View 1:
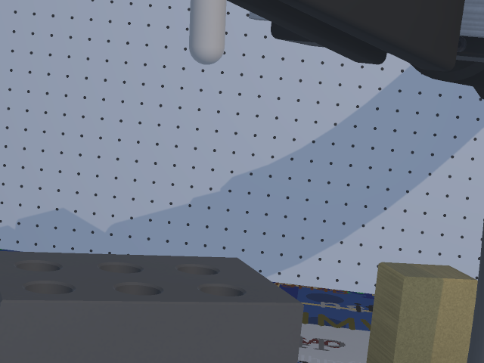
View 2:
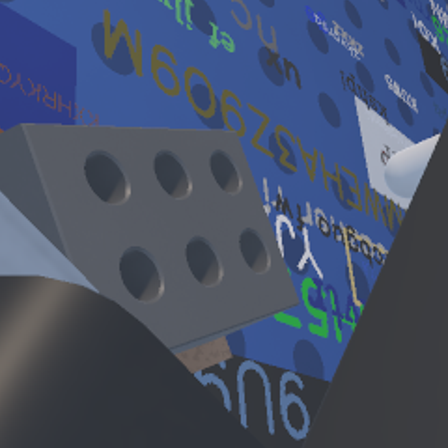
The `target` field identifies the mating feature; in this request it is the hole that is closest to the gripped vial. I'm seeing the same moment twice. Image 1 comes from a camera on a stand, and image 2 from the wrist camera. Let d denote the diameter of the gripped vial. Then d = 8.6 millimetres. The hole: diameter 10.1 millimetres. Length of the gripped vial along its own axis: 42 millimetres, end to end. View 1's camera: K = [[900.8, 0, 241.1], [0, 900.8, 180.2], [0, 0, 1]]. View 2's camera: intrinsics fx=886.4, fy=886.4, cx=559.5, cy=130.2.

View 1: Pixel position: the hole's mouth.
(197, 269)
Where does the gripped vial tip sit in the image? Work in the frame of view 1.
(206, 64)
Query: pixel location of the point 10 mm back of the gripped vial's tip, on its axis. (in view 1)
(207, 22)
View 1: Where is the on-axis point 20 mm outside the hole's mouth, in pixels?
(205, 188)
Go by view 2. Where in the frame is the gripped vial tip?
(387, 183)
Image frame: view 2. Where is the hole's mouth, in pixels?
(142, 274)
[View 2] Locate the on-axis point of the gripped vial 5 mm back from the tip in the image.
(412, 172)
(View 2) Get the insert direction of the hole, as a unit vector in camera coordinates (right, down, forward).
[-0.90, 0.39, 0.18]
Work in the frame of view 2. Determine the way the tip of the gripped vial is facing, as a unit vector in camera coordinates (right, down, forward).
[-0.91, 0.39, 0.11]
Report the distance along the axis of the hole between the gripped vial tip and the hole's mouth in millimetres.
49.8 mm
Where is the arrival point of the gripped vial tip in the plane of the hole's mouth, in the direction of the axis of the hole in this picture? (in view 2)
(154, 284)
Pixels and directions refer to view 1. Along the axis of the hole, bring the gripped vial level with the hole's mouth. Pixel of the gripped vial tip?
(186, 266)
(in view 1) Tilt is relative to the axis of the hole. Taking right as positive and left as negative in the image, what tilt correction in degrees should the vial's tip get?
-3°
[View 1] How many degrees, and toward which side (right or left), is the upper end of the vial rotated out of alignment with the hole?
3° to the left
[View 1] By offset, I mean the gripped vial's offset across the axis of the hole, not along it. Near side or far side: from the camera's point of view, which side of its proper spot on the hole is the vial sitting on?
Far side
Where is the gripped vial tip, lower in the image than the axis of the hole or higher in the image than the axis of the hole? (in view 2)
Lower
